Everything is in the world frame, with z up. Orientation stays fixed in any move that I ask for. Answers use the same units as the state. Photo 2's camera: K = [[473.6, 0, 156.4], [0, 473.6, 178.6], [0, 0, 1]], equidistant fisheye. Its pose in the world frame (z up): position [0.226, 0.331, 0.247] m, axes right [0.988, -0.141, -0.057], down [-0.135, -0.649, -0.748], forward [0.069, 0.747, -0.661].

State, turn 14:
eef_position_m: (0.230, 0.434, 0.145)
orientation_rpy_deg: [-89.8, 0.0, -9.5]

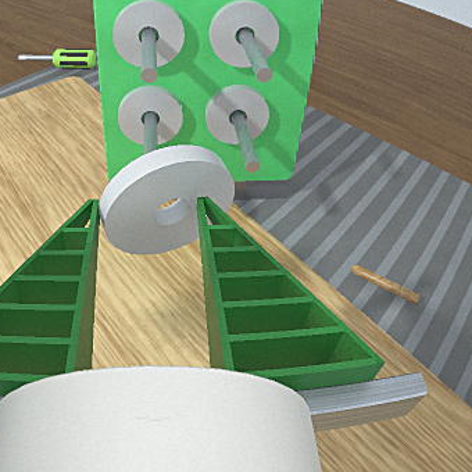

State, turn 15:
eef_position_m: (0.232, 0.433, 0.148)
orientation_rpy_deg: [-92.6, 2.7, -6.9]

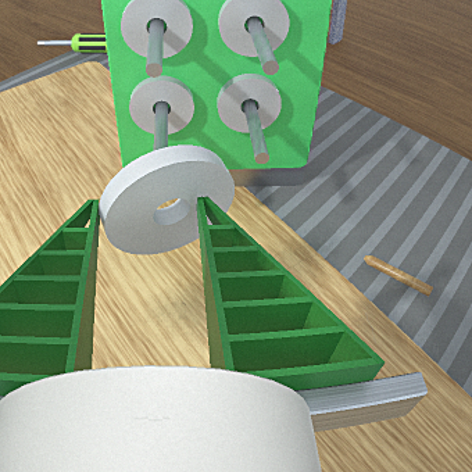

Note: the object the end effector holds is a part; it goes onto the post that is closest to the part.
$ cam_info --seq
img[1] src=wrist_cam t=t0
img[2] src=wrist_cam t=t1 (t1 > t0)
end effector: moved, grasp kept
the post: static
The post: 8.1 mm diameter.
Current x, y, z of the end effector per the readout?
(0.232, 0.433, 0.148)
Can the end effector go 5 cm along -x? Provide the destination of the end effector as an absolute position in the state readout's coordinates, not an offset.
(0.182, 0.433, 0.148)
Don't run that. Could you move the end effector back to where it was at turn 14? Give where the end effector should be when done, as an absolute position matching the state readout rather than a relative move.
(0.230, 0.434, 0.145)
